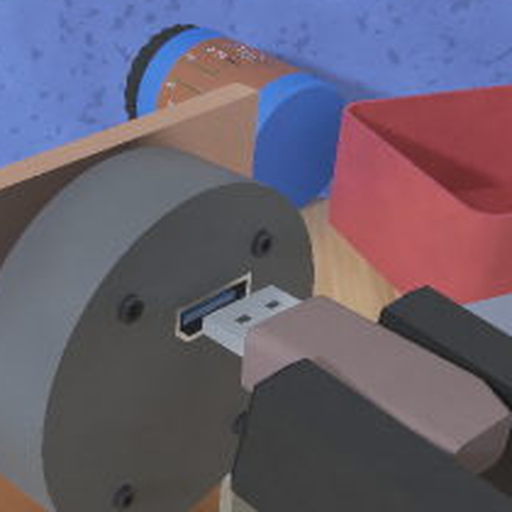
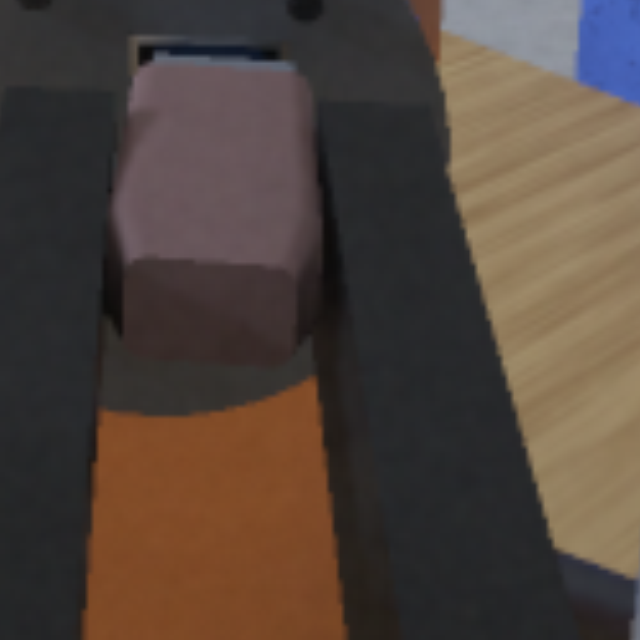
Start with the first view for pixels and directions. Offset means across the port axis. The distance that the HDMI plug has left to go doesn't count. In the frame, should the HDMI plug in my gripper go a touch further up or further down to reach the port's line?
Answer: down

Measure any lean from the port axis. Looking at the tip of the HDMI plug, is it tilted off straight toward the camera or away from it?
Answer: Away

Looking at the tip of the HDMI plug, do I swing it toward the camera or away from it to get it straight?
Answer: Toward

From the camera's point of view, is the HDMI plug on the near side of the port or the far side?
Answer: The far side.

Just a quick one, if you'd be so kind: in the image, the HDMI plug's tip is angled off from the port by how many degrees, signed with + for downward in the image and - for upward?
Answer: -2°
